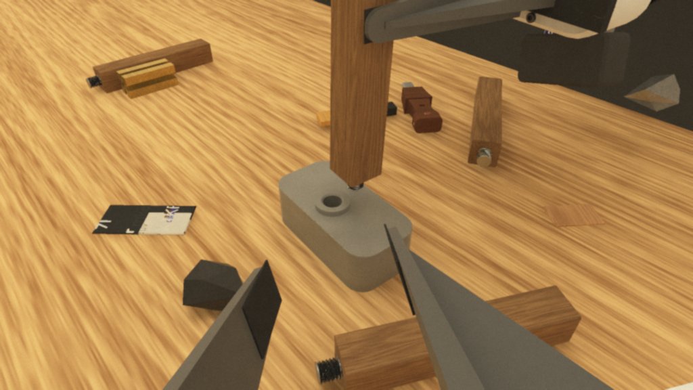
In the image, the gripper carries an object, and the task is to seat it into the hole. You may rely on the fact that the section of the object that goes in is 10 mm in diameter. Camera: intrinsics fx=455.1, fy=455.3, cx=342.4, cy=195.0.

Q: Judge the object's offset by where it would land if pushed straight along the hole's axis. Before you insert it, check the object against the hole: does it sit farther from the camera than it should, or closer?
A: Farther
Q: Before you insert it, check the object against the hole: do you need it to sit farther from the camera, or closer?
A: Closer
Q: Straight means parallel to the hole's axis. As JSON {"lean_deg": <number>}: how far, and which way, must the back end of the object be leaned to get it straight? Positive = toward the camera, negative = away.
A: {"lean_deg": -2}
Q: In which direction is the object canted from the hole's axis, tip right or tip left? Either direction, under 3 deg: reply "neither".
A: neither
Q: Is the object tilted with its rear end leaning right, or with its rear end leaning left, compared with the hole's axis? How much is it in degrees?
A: right, 1 deg
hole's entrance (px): (332, 200)
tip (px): (354, 185)
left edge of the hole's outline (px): (322, 200)
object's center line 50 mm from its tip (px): (358, 104)
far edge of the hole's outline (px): (332, 194)
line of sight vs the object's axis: 51 deg
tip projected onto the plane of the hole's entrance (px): (354, 197)
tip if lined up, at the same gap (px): (332, 188)
